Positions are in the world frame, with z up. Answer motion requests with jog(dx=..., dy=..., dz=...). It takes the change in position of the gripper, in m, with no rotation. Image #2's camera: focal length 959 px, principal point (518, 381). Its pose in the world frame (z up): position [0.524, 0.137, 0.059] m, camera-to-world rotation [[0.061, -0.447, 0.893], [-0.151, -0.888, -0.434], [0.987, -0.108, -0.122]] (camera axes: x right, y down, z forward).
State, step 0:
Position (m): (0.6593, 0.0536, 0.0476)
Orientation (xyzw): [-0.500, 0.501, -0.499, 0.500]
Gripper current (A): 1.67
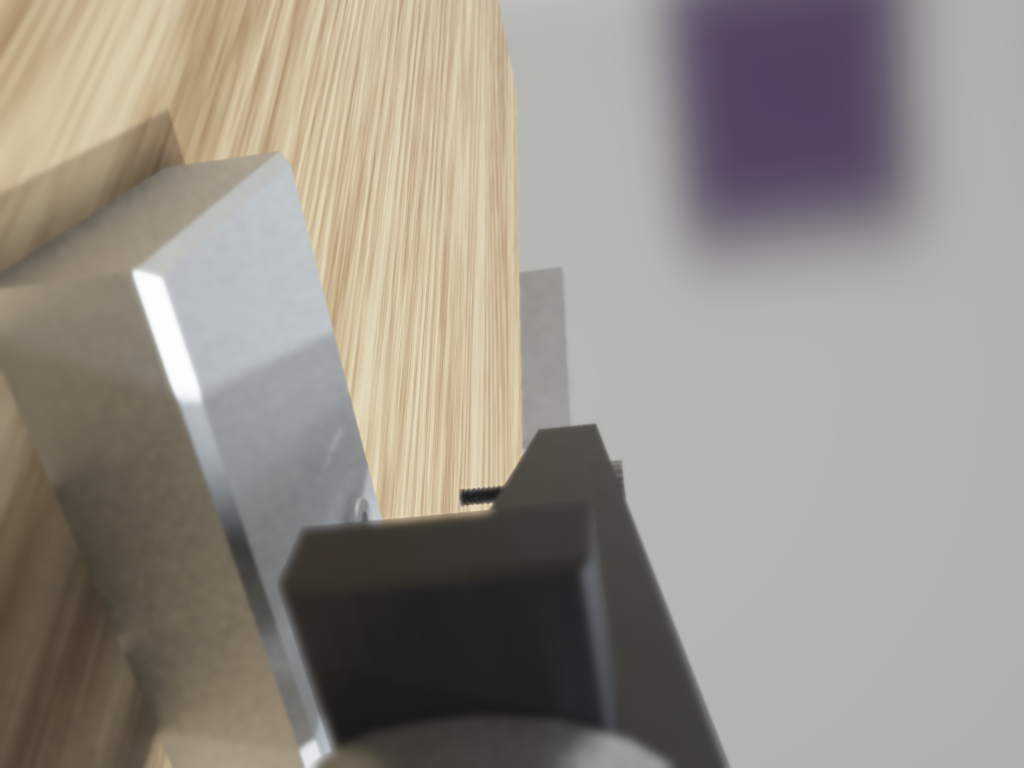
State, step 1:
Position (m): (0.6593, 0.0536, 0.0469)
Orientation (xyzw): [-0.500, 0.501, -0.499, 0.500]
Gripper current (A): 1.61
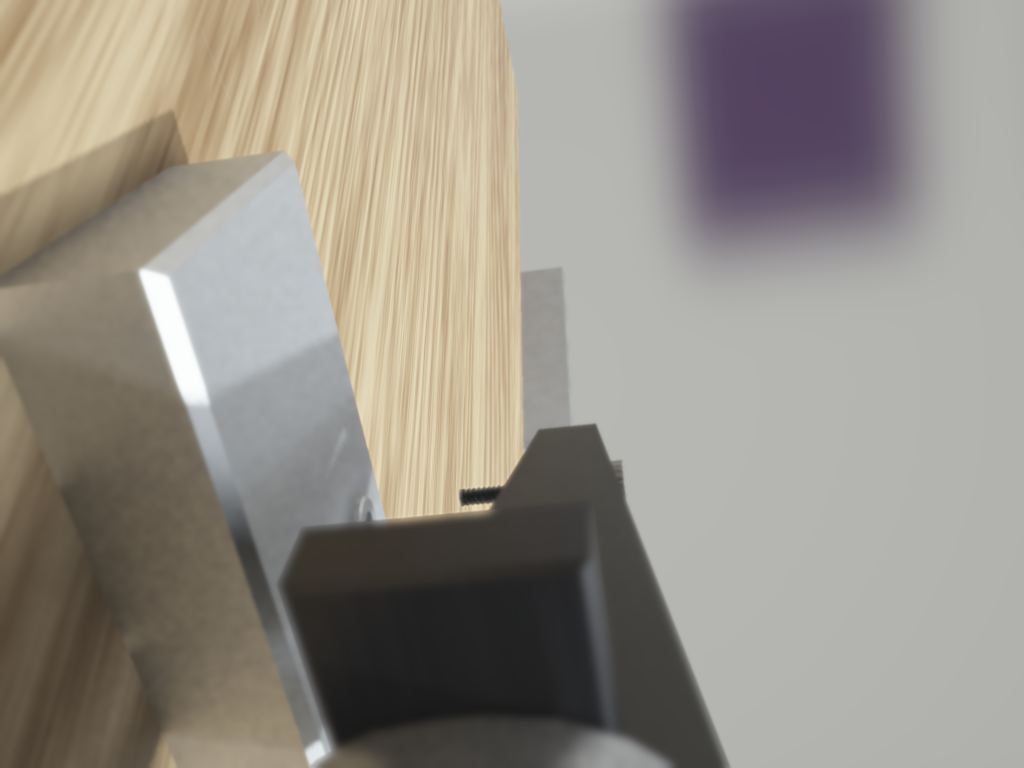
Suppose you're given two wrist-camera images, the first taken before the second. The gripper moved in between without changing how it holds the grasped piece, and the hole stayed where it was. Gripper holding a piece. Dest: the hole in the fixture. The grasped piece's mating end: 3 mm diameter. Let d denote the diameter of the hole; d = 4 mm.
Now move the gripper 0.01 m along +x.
jog(dx=0.0100, dy=0.0000, dz=0.0000)
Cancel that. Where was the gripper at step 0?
(0.6593, 0.0536, 0.0476)
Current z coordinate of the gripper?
0.0469 m
